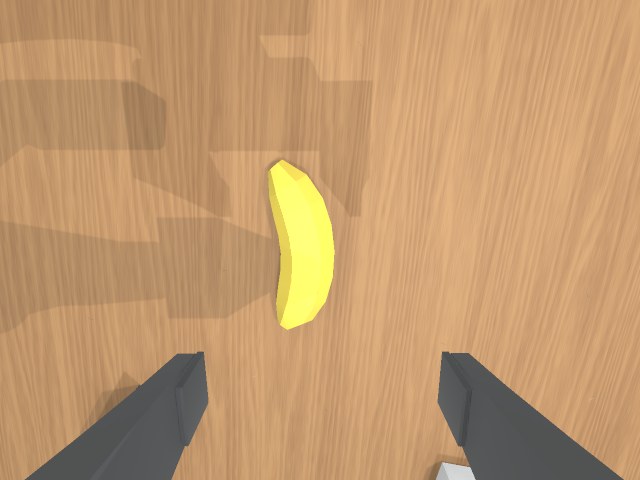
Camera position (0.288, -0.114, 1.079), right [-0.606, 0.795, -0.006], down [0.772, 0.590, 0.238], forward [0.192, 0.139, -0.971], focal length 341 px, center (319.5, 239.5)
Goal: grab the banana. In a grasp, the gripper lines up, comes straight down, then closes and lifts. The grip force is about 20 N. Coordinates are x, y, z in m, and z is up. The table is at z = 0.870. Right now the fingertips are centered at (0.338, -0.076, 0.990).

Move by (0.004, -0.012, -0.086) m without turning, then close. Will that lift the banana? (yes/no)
no

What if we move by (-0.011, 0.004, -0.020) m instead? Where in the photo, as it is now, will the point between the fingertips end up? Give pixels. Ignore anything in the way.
(351, 326)

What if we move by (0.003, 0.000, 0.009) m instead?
(316, 405)

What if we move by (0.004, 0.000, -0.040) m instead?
(316, 322)

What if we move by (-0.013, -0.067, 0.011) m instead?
(126, 213)
